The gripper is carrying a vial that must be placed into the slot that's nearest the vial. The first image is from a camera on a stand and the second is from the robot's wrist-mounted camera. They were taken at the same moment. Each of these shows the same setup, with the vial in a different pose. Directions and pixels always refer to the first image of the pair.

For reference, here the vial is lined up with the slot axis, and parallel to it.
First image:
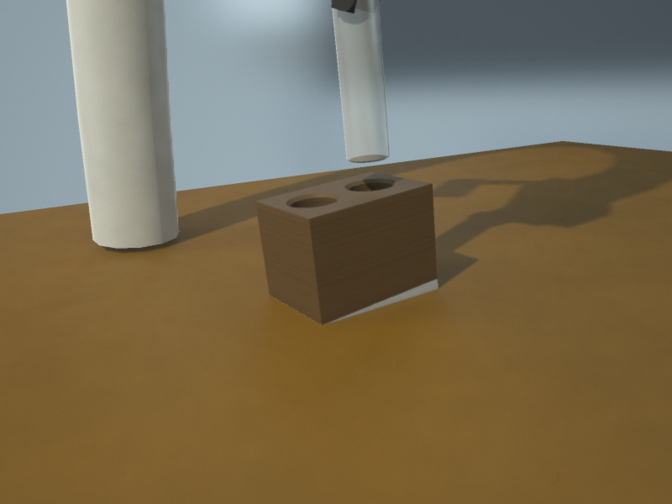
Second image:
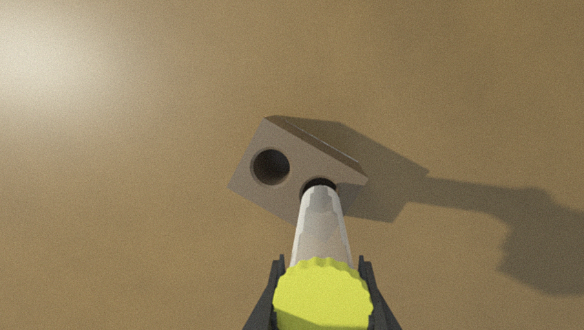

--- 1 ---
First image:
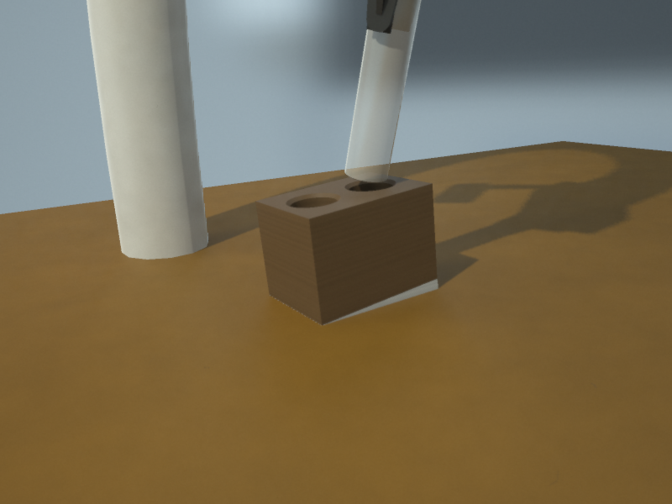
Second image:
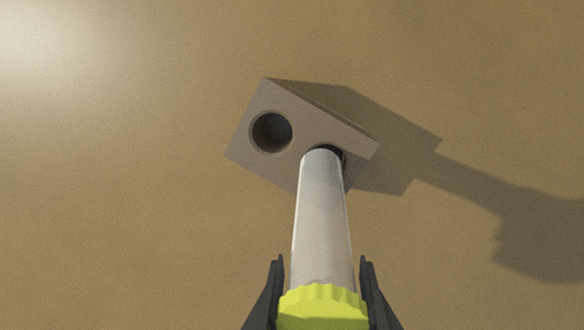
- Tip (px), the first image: [365, 176]
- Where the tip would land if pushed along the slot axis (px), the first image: [366, 186]

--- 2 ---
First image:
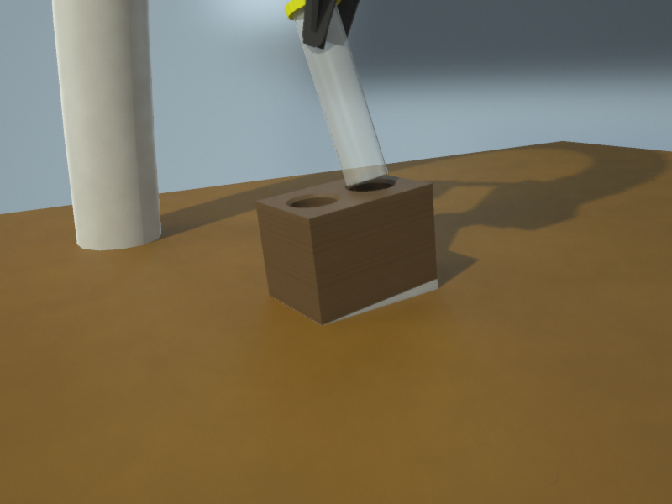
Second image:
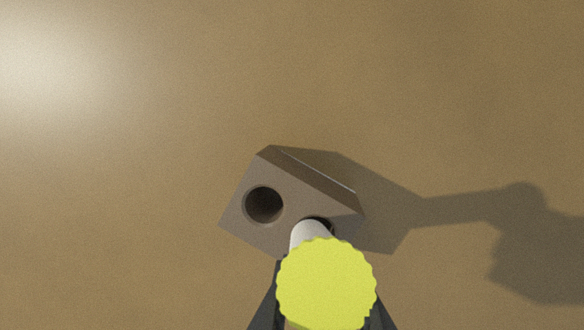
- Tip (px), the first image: [368, 180]
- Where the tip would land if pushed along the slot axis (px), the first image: [368, 186]
